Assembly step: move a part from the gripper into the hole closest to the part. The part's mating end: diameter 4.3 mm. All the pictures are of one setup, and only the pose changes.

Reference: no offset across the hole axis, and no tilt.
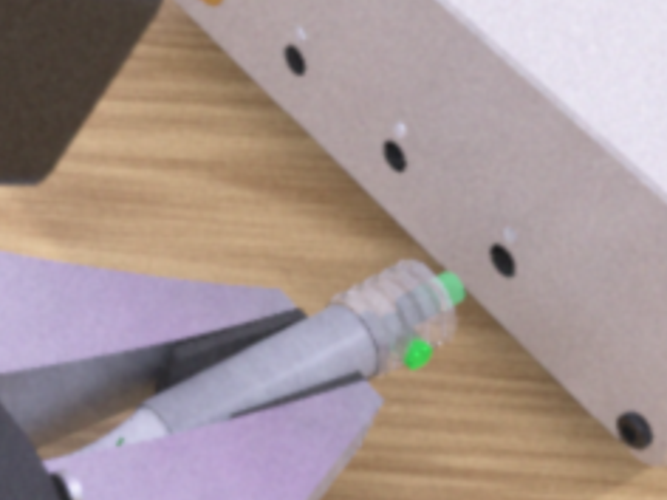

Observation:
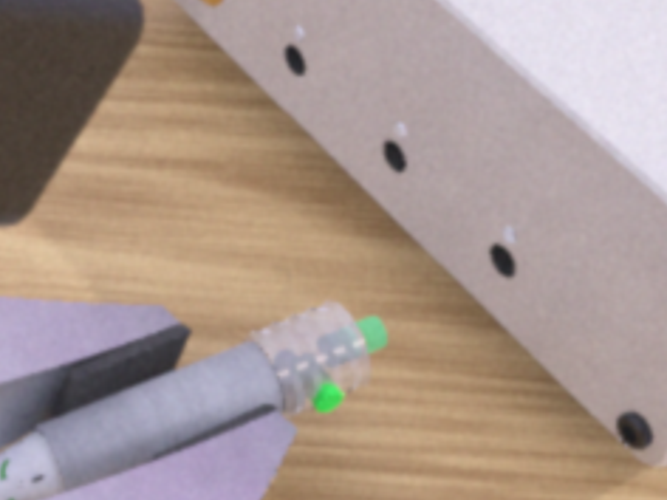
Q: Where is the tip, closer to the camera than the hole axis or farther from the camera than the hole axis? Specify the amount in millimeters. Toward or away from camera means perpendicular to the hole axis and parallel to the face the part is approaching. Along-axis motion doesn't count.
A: 1.2 mm farther

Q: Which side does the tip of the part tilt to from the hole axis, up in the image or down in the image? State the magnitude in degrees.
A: 5° down

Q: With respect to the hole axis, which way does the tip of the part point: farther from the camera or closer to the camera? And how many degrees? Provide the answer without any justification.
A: 7° closer
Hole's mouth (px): (502, 260)

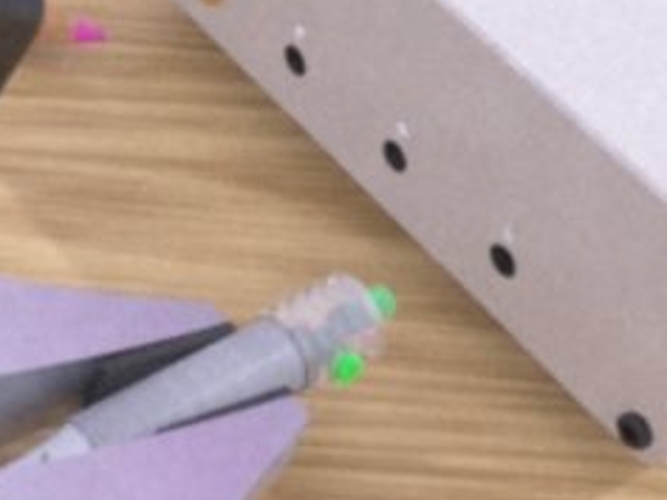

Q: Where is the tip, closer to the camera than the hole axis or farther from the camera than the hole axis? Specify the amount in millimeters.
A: 1.6 mm farther

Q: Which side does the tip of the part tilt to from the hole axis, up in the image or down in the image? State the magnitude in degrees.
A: 0°

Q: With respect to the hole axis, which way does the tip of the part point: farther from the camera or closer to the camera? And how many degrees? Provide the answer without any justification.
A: 0°
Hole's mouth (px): (502, 260)

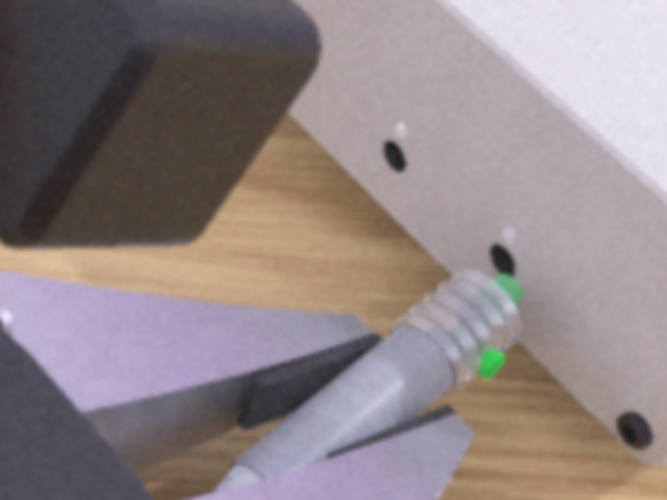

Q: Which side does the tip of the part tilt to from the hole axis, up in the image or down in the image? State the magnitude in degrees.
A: 10° up

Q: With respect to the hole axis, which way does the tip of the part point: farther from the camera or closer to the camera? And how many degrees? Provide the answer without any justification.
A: 1° farther
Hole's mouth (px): (502, 260)

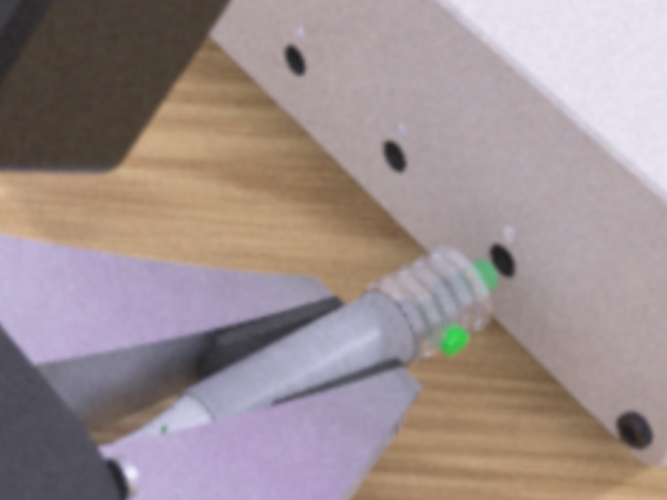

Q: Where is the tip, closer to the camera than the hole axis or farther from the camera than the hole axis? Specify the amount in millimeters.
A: 1.6 mm farther

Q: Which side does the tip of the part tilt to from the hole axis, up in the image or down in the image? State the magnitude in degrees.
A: 1° up

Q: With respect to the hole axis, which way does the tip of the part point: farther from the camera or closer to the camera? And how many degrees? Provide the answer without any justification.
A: 0°
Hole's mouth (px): (502, 260)
